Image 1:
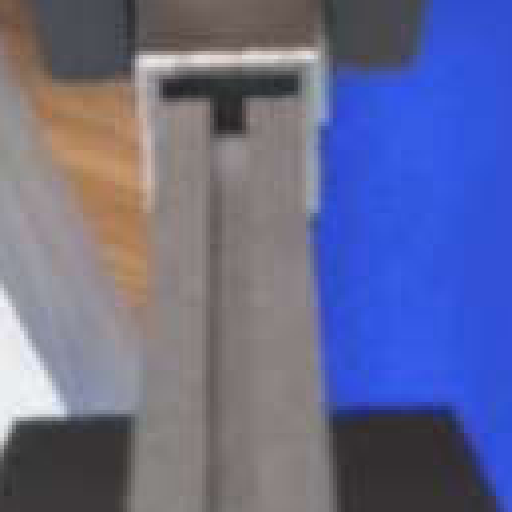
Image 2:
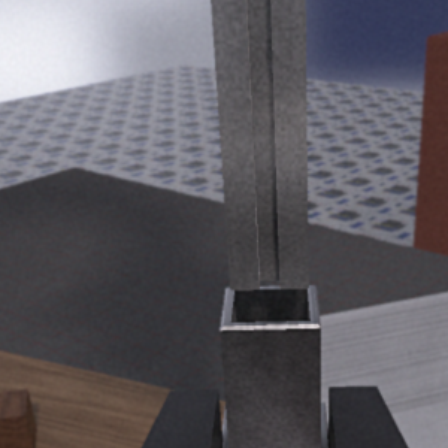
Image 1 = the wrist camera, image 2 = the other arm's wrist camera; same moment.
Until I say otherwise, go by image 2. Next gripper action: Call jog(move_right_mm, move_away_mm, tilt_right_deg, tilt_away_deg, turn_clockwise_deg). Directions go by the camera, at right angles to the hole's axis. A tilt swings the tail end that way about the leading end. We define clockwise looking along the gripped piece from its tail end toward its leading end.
jog(0.0, 0.0, 0, 0, 0)
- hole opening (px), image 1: (230, 138)
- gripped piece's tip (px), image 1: (230, 163)
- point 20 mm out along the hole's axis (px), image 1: (230, 258)
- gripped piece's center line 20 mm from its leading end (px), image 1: (231, 289)
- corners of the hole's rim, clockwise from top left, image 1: (157, 76), (299, 71), (301, 199), (164, 204)
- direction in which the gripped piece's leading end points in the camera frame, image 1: [0.01, -0.50, 0.87]
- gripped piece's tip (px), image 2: (269, 273)
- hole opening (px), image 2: (270, 304)
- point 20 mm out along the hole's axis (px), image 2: (265, 157)
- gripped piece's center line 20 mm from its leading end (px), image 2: (263, 119)
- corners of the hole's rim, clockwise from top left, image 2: (234, 289), (307, 288), (310, 320), (230, 322)
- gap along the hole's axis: 4.5 mm
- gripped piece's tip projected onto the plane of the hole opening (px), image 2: (270, 304)
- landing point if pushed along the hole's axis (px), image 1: (230, 139)

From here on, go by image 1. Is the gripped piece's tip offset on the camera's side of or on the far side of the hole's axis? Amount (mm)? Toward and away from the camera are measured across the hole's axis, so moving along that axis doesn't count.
0.0 mm
